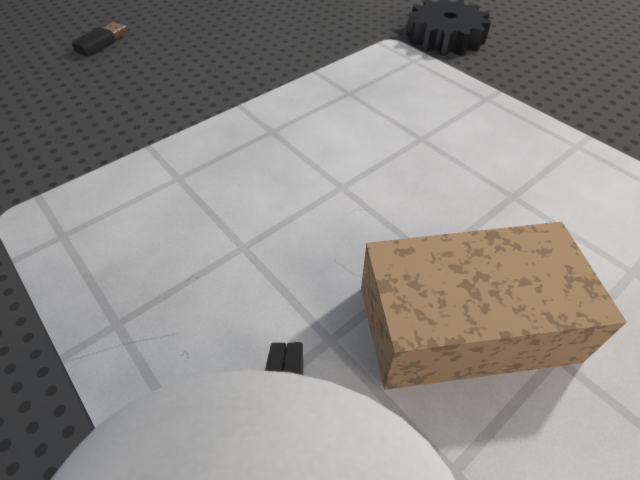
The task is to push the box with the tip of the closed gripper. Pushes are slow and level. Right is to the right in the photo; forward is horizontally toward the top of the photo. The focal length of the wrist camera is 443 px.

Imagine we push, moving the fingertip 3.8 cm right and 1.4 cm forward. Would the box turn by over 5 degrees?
No.

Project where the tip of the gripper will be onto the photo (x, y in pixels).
(404, 318)
